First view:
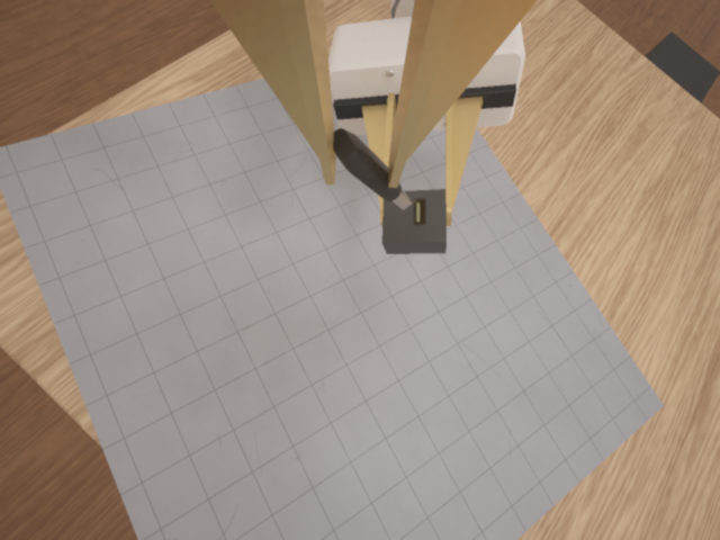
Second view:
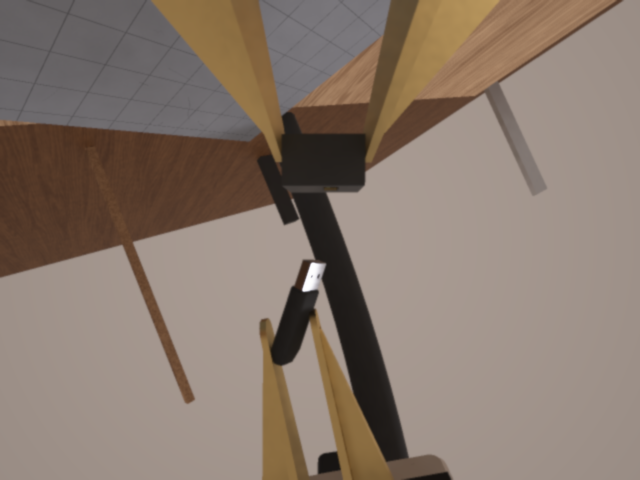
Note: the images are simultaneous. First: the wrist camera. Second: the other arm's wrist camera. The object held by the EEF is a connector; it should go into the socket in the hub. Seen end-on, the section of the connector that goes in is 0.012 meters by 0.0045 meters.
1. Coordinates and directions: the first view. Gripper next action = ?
Swing the connector's back end 18.3 deg right, pivoting on its tip. Roll it 30.0 deg clockwise, as seen from its back end. Move the connector 7.0 mm right and 4.0 mm to the far side. Then guide it straight in.

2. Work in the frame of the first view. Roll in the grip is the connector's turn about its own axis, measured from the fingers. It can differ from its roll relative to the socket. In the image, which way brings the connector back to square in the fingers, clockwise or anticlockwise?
clockwise

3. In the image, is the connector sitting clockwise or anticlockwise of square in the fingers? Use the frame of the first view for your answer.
anticlockwise
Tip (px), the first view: (400, 196)
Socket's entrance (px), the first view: (419, 211)
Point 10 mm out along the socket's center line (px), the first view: (418, 202)
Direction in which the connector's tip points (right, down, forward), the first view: [0.49, 0.18, 0.85]
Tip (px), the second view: (314, 261)
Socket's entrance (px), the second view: (330, 188)
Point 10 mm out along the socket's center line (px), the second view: (330, 214)
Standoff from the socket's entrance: 28.9 mm
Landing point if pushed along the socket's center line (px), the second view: (315, 190)
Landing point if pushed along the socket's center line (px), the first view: (406, 222)
